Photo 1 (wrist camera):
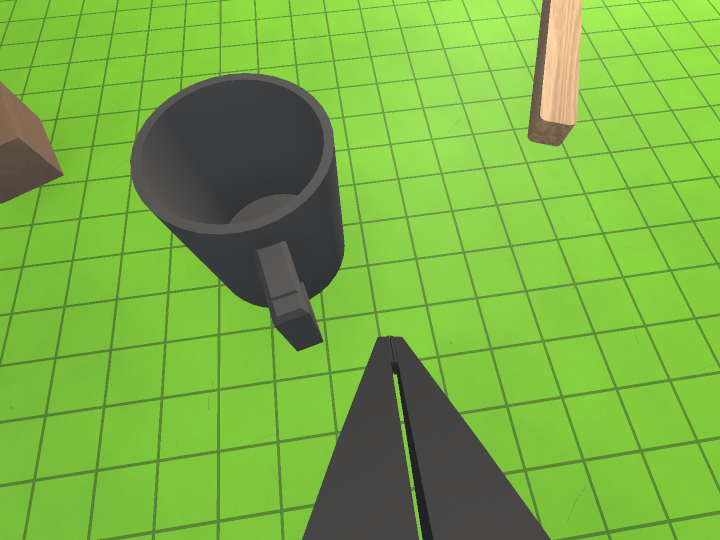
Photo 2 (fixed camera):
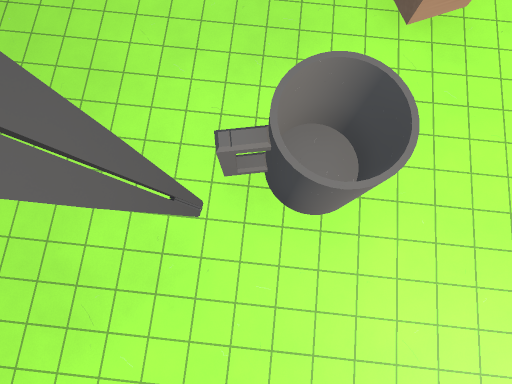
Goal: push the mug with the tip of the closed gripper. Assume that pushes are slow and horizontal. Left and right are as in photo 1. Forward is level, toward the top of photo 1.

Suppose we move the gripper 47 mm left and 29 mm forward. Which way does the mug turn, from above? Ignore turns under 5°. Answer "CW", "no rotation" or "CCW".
CW

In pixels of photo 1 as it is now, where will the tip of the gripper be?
(271, 269)
